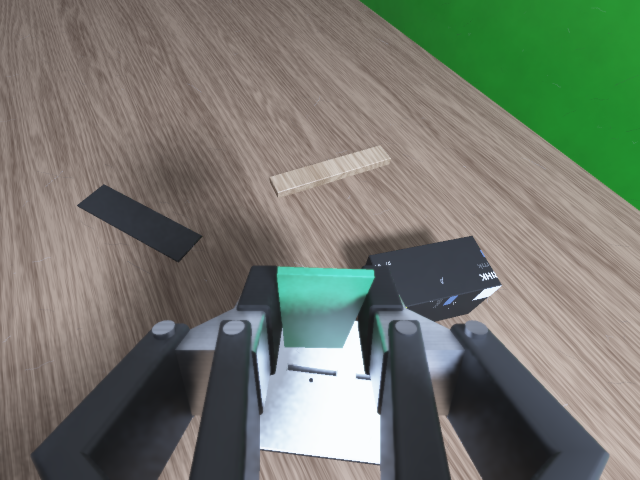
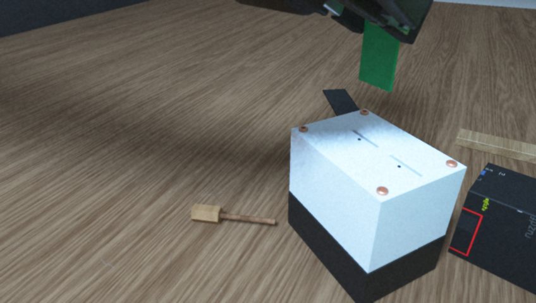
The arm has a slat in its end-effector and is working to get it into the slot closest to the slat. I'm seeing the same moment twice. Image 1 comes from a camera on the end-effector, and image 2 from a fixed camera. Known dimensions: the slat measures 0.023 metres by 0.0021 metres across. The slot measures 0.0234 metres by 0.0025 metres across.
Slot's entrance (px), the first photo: (312, 370)
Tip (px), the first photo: (313, 345)
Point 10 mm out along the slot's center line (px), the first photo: (313, 365)
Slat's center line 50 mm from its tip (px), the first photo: (322, 294)
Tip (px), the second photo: (374, 85)
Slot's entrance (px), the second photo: (365, 137)
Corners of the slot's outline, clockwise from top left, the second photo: (351, 130), (354, 129), (380, 146), (377, 147)
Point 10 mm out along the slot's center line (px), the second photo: (367, 123)
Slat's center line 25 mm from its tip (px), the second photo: (380, 40)
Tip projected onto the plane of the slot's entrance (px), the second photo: (366, 136)
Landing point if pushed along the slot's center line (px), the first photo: (310, 364)
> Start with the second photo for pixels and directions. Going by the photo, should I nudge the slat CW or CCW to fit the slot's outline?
Nudge it 6° CW.
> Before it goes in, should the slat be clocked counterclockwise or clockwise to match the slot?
clockwise
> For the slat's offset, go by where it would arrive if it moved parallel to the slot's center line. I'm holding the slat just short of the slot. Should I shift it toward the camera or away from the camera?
I should shift it toward the camera.
